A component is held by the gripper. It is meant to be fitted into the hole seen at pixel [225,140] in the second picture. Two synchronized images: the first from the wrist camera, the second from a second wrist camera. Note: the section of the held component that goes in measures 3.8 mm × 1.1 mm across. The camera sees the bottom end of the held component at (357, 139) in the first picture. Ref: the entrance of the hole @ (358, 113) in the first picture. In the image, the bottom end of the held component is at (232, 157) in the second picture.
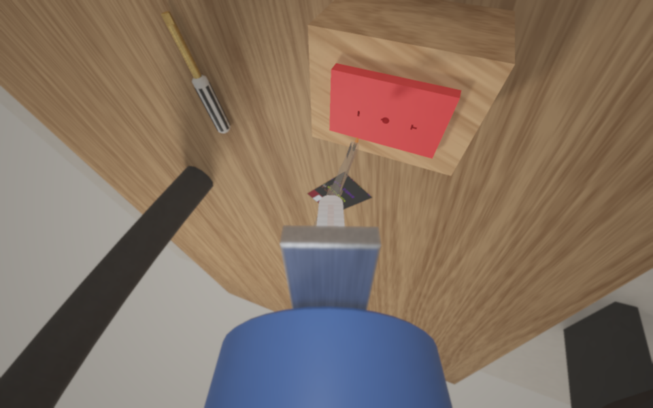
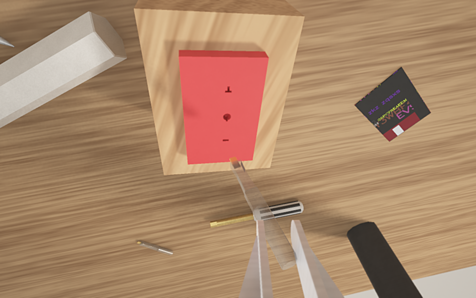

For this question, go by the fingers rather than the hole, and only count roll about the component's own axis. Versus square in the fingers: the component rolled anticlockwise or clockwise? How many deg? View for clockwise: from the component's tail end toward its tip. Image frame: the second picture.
Unclear from this view: somewhere between 39° clockwise and 5° anticlockwise. I'd look again from closer, or from another side.

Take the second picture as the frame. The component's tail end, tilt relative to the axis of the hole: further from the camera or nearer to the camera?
Further

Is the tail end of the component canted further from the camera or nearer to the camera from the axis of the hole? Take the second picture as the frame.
Further

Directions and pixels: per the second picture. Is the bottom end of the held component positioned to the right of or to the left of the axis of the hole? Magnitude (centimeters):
Right, 0.19 cm

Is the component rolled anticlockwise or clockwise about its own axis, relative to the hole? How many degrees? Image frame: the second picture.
Hard to tell from this view: probably between 25° clockwise and 19° anticlockwise. I'd look again from closer, or from another side.

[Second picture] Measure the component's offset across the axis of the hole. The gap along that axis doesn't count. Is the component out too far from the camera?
No

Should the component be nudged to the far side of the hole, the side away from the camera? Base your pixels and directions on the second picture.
Yes

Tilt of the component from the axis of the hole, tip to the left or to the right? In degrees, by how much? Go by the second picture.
Left, 13°

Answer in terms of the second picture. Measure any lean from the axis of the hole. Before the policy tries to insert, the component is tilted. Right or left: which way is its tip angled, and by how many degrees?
Left, 13 degrees
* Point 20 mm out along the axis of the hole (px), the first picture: (348, 131)
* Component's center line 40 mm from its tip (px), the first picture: (334, 193)
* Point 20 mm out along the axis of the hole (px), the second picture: (229, 161)
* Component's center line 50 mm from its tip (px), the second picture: (273, 233)
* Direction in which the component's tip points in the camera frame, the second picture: [-0.39, -0.64, 0.66]
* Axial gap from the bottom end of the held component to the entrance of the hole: 2.44 cm
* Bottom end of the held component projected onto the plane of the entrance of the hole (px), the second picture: (226, 131)
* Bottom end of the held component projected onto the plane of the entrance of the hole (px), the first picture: (368, 116)
